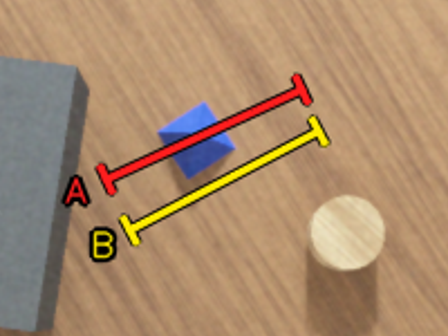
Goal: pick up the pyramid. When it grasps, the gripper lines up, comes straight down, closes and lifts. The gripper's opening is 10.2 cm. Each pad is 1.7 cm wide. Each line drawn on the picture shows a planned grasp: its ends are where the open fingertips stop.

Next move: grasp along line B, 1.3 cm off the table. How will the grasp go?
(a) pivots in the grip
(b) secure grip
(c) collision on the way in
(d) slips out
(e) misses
e
